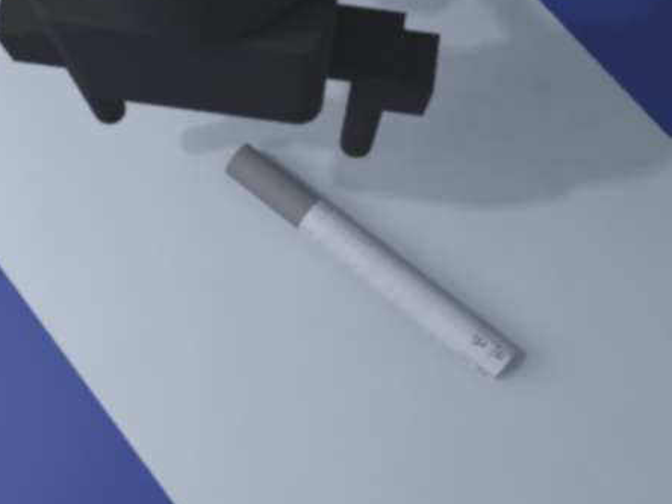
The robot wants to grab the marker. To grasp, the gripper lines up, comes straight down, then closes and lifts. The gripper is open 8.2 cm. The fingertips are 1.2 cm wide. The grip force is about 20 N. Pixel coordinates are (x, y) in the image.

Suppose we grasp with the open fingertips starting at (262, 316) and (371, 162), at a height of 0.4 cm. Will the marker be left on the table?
No.
